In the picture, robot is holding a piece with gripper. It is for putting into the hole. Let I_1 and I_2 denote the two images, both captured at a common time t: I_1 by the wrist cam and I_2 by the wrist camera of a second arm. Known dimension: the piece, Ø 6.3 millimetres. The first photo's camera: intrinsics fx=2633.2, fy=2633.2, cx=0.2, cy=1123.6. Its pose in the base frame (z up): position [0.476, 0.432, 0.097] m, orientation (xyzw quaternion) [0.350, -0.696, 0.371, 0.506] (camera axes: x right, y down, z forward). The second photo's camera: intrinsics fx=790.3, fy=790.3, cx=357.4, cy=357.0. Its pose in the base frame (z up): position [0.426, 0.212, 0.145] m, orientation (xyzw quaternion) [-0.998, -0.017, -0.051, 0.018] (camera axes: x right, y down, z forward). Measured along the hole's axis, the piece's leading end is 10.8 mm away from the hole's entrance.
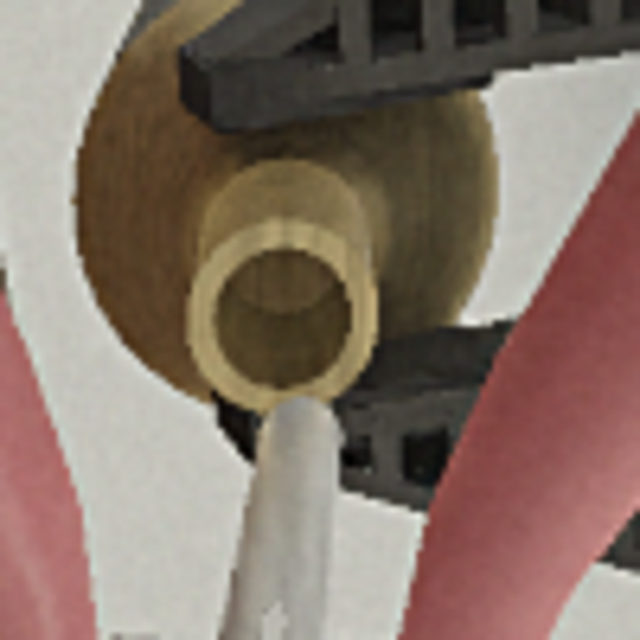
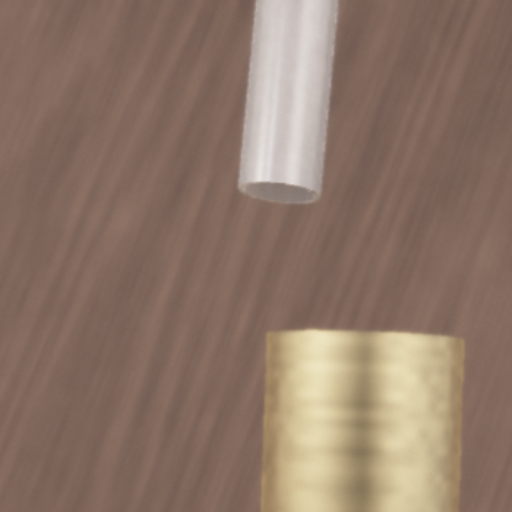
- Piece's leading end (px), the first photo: [300, 438]
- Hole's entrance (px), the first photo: [282, 319]
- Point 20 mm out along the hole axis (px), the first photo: [281, 376]
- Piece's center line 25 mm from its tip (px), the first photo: [290, 510]
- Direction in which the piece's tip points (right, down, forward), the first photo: [0.13, -0.43, 0.89]
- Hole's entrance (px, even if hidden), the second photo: [365, 337]
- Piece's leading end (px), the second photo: [279, 193]
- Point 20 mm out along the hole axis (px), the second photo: [373, 81]
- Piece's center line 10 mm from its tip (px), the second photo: [291, 65]
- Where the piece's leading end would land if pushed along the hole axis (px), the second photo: [274, 333]
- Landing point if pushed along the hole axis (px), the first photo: [299, 405]
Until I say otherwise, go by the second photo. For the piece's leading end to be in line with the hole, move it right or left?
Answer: Right
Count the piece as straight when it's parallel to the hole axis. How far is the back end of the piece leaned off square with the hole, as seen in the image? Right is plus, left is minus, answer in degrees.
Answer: 3°
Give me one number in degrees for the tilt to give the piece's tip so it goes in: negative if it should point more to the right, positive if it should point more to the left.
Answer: -3°
